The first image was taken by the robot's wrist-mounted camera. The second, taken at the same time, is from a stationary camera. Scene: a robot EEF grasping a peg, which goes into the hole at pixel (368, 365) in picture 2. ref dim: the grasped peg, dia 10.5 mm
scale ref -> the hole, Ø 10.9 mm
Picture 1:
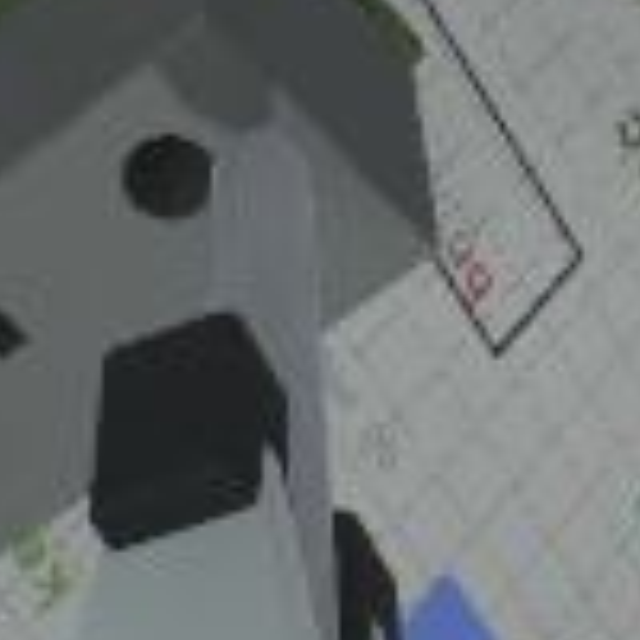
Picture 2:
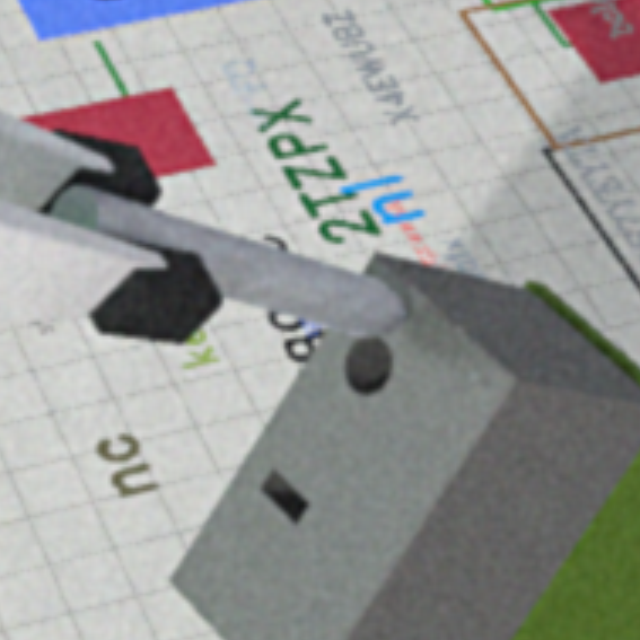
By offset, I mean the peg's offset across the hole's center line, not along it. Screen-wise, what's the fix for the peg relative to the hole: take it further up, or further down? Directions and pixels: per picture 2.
Take it further down on the screen.

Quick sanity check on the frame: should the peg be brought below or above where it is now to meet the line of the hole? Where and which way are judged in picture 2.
Below

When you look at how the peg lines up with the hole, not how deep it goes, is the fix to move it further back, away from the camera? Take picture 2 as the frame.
Yes

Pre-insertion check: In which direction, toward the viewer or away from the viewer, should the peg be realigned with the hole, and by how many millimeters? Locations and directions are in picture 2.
Away from the viewer, 6.6 mm

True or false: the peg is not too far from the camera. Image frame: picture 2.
True

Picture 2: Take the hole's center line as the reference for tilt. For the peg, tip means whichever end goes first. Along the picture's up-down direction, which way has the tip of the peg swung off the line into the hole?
Downward

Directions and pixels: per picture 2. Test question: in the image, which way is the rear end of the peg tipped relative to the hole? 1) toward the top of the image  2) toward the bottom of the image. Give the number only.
1

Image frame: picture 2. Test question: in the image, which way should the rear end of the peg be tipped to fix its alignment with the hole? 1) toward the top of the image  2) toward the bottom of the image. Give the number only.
2
